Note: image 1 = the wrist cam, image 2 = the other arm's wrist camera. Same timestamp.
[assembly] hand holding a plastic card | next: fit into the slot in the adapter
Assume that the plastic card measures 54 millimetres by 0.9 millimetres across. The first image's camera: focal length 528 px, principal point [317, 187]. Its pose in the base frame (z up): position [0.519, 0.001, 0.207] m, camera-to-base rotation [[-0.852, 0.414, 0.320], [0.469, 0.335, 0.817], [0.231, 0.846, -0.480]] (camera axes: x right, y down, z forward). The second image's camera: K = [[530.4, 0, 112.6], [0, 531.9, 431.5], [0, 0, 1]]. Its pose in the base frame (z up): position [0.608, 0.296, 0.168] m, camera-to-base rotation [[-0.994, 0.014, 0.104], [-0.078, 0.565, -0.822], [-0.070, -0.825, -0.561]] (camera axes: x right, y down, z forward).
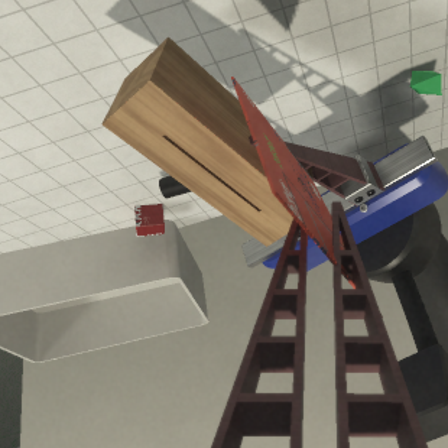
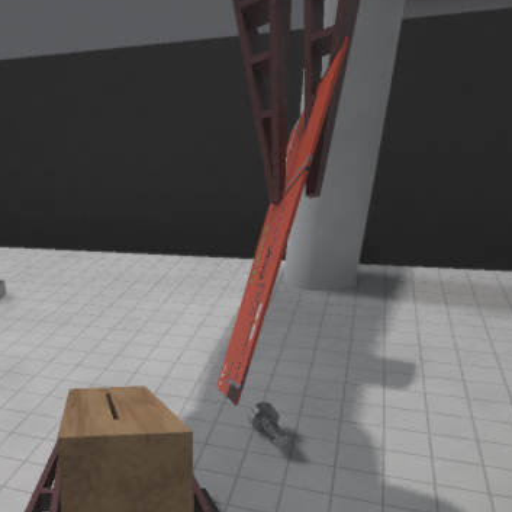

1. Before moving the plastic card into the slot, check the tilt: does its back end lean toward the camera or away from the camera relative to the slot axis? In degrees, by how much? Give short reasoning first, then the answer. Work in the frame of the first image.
Tip at [273, 130]
50 mm back along its center line: [302, 193]
If it were straight, that would be at [268, 218]
The difference has a component of 25.5 px toward the camera
At about 2.36 px/mm, that's 25.5 / 2.36 = 10.8 mm
Its back end leans asin(10.8 / 50) = 12° that way, so its tip points away from the camera
So: 12° toward
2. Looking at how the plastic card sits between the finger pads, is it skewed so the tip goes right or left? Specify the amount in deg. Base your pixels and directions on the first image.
15° left
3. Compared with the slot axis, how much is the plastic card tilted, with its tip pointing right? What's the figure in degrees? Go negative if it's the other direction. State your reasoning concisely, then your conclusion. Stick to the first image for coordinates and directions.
Tip at [273, 130]
50 mm back along its center line: [302, 193]
If it were straight, that would be at [268, 218]
The difference has a component of 28.9 px right
At about 3.16 px/mm, that's 28.9 / 3.16 = 9.1 mm
Its back end leans asin(9.1 / 50) = 10° that way, so its tip points left
So: -10
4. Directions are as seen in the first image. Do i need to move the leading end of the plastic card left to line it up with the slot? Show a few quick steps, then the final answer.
Tip at [273, 130], slot at [214, 175]
Gap along the axis ≈ 1.2 mm
Pushed straight in, it lands at [273, 128]
Its miss has a component of 52.0 px right
Scale that way ≈ 2.49 px/mm
Offset = 52.0 / 2.49 = 20.9 mm
So: Yes
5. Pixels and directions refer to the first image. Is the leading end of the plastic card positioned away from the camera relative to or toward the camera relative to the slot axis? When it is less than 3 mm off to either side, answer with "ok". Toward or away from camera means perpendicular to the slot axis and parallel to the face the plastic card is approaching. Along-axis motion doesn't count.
Toward
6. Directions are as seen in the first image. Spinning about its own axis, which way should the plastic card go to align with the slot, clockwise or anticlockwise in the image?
It should go anticlockwise.
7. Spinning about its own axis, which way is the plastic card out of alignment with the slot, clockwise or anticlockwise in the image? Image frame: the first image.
It's out clockwise.
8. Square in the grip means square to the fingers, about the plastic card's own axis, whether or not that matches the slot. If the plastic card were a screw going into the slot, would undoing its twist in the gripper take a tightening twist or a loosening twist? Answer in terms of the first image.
It would take a tightening twist of 32 degrees.
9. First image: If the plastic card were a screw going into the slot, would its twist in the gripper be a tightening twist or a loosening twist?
It would be a loosening twist of 32 degrees.
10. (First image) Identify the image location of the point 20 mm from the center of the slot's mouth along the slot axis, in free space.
[208, 208]
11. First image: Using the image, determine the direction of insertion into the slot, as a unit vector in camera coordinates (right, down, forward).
[-0.03, -0.65, 0.76]
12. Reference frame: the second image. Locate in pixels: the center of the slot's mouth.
[111, 404]
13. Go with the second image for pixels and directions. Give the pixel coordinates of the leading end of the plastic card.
[225, 395]
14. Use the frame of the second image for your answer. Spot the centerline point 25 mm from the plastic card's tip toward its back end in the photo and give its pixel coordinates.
[249, 313]
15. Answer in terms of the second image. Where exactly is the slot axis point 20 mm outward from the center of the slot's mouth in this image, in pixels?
[108, 336]
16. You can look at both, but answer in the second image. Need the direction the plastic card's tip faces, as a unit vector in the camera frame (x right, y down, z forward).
[-0.25, 0.95, 0.18]
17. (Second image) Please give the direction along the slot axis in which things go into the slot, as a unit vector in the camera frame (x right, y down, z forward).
[0.03, 0.98, 0.19]
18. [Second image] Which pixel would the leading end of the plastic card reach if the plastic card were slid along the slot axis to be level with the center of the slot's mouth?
[225, 399]
